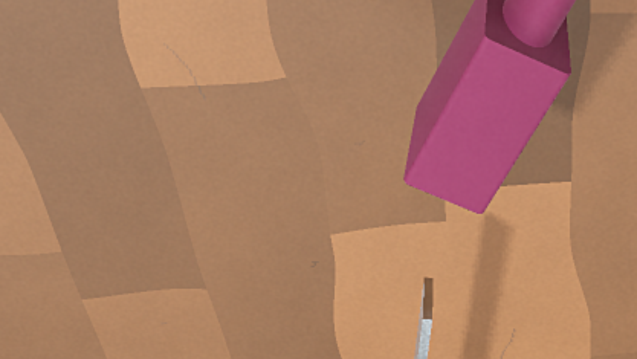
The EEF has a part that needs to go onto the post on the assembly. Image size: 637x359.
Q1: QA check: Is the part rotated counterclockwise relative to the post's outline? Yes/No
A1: No

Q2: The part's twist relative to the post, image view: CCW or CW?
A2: CW

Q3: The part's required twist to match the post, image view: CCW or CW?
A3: CCW

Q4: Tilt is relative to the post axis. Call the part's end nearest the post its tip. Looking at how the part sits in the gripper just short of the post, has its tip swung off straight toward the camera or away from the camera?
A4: Its tip has swung 3° toward the camera.

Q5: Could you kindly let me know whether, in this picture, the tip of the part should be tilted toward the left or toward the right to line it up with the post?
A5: The tip should be tilted toward the right.

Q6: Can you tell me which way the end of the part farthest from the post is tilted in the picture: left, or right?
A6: Right

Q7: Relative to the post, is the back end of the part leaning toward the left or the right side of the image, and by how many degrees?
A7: Toward the right side, 19 degrees

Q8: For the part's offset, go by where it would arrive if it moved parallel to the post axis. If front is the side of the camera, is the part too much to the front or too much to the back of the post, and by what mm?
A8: Too much to the front, 1.4 mm.

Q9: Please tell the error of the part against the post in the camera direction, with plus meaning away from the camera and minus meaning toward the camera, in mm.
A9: -1.4 mm

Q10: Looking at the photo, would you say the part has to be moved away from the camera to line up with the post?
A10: Yes
